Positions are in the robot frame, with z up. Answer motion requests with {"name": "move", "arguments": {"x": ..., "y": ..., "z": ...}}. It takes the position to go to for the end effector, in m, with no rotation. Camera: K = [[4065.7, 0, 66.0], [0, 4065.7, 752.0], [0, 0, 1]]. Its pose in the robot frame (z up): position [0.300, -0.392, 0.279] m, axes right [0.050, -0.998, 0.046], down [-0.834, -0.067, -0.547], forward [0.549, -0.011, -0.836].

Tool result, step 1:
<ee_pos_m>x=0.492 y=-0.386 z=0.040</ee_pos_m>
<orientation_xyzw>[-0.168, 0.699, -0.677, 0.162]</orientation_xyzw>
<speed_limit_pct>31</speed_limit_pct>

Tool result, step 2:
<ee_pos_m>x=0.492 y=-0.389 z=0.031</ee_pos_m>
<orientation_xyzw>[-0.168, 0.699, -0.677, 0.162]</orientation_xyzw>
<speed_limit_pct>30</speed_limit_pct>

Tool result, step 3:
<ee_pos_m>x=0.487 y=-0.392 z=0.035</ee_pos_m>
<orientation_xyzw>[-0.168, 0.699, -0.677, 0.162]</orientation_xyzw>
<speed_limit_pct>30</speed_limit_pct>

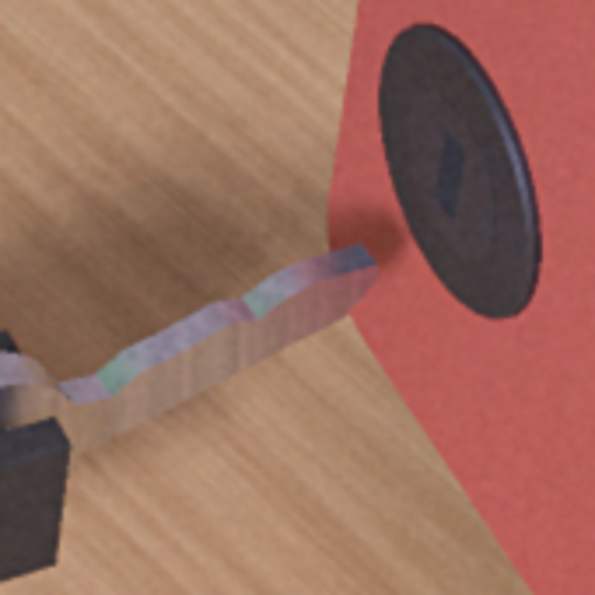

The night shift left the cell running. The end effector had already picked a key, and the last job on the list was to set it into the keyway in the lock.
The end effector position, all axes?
x=0.487 y=-0.392 z=0.035
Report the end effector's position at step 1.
x=0.492 y=-0.386 z=0.040
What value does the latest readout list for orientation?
[-0.168, 0.699, -0.677, 0.162]
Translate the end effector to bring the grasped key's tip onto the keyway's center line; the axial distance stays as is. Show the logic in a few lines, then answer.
Now at x=0.487 y=-0.392 z=0.035
Move by x=0.000 y=0.000 z=0.007
x: 0.487 + 0.000 = 0.487
y: -0.392 + 0.000 = -0.392
z: 0.035 + 0.007 = 0.042
So: {"name": "move", "arguments": {"x": 0.487, "y": -0.392, "z": 0.042}}
